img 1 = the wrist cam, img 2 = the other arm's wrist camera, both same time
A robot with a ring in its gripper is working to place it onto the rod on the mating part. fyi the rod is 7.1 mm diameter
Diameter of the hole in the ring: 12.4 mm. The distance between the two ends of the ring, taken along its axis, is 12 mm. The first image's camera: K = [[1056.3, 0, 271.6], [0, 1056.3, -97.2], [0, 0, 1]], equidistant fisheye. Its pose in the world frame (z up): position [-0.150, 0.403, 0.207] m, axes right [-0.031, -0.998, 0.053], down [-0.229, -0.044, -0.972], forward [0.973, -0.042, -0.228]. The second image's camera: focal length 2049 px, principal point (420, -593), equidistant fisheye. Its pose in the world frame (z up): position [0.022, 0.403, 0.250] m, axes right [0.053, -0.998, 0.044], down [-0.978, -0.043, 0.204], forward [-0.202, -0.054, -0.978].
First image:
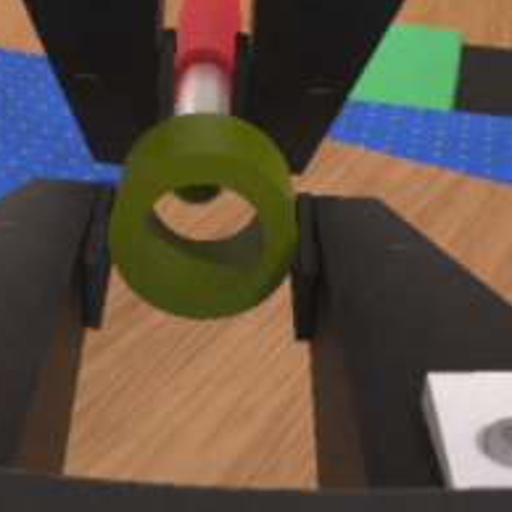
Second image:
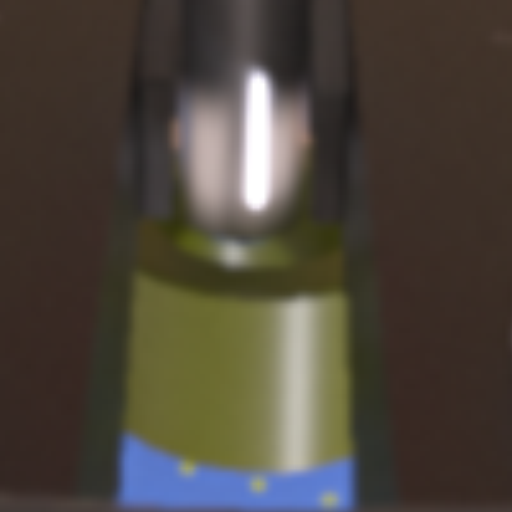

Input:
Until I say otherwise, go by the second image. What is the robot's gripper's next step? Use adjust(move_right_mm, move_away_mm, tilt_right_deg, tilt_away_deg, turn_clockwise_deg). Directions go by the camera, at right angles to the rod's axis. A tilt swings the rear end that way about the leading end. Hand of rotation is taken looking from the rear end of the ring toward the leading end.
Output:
adjust(-1.0, -1.2, 0, 0, 0)
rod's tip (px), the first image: (196, 179)
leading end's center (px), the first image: (205, 191)
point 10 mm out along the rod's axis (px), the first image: (193, 218)
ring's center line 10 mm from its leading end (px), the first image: (203, 230)
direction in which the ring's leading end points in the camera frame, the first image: [-0.04, -0.15, 0.99]
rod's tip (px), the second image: (240, 219)
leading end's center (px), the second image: (259, 212)
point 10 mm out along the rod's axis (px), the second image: (238, 361)
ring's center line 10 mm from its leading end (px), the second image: (256, 353)
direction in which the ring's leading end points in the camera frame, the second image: [0.05, -0.99, -0.12]
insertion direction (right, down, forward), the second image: [0.05, -0.99, -0.12]
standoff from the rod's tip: 0.2 mm
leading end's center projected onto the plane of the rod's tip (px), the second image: (259, 209)
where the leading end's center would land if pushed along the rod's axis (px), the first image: (205, 190)

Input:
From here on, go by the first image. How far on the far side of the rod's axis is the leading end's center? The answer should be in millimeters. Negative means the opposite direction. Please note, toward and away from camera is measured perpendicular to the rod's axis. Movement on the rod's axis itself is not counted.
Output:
1.2

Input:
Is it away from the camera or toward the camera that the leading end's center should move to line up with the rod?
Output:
toward
